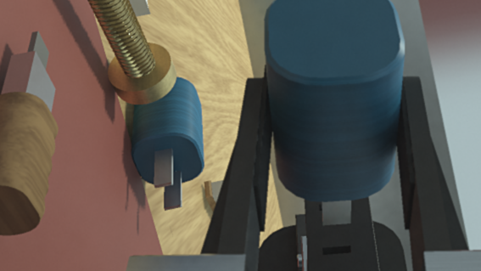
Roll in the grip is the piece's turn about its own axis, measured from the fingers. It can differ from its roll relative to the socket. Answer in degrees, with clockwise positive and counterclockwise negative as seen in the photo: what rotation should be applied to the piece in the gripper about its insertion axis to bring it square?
+4°
